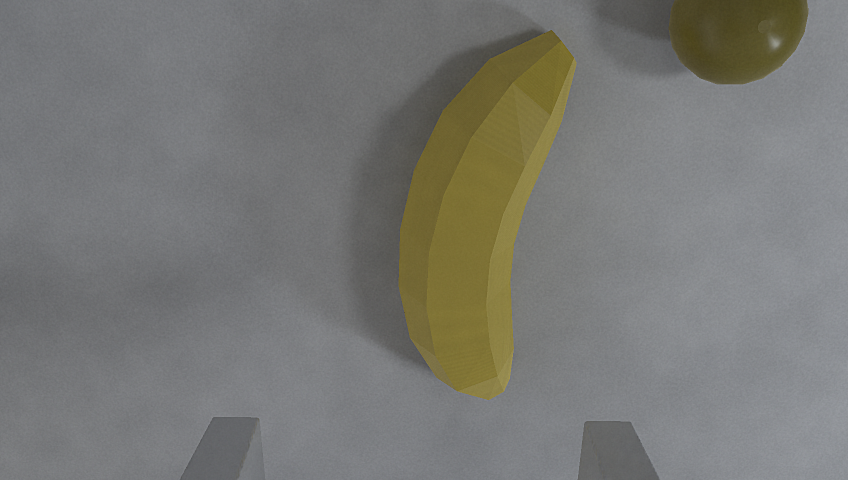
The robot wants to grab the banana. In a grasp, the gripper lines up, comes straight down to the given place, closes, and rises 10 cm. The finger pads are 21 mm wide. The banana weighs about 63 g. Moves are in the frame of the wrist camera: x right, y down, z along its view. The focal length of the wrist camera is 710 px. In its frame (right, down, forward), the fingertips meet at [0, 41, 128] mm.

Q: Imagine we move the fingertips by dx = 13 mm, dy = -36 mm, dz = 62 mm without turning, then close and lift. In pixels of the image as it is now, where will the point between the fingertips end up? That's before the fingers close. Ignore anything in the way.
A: [469, 258]

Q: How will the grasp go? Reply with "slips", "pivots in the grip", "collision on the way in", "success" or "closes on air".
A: closes on air
